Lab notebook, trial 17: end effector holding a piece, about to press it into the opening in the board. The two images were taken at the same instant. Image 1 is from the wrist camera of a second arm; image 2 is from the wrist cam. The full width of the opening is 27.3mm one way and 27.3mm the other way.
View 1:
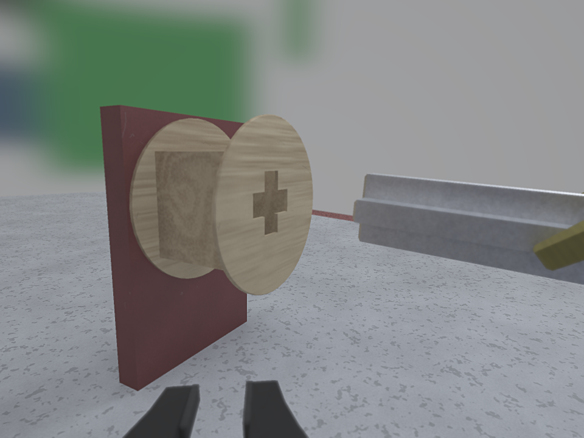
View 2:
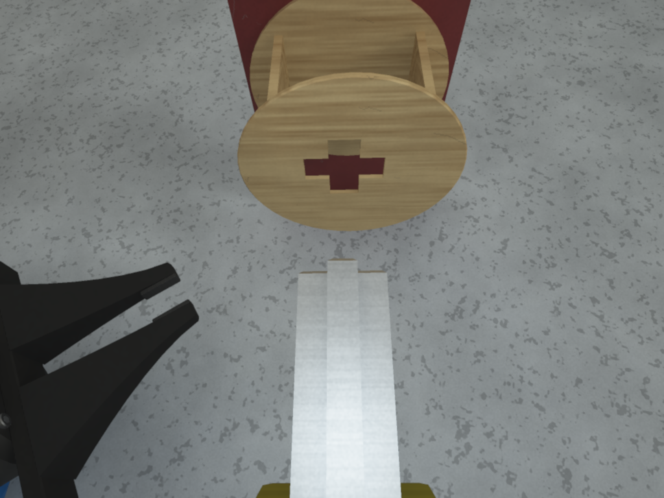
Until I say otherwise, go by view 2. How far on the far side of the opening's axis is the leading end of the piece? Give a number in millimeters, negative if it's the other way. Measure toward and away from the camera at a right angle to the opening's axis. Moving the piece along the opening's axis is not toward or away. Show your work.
View 2: tip at (342, 274), opening at (344, 168)
View 1: tip at (363, 206), opening at (271, 203)
Let g be the gap along the axis, d the offset away from view 2's camera, and s the offset to the right in view 2
s ≈ -1.1 mm
In view 2 it looks 30.0 mm out along the axis: 0.76 g + 0.65 d = 30.0
In view 1 it looks -1.6 mm across the axis (down is positive): 0.99 d - 0.15 s = -1.6
Solving: g = 41.0 mm, d = -1.8 mm
Answer: -1.8
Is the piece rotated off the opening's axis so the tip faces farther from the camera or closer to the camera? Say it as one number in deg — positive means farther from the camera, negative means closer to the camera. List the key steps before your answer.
If it were straight, the piece would be seen about 64° from end-on
It's seen about 67° from end-on
Its rear end leans 67 - 64 = 3° farther from the camera, so its tip points closer to the camera
Answer: -3
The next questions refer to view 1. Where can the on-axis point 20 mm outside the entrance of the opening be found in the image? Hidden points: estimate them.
(313, 206)
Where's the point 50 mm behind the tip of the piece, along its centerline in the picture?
(520, 229)
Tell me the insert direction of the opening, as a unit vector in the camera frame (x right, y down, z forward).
[-0.87, -0.09, 0.48]
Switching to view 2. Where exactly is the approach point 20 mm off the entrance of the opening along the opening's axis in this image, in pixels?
(345, 217)
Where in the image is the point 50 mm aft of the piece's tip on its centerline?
(345, 470)
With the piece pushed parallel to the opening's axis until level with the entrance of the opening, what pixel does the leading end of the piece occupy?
(340, 165)
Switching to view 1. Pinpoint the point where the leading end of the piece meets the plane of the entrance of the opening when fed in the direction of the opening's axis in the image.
(270, 199)
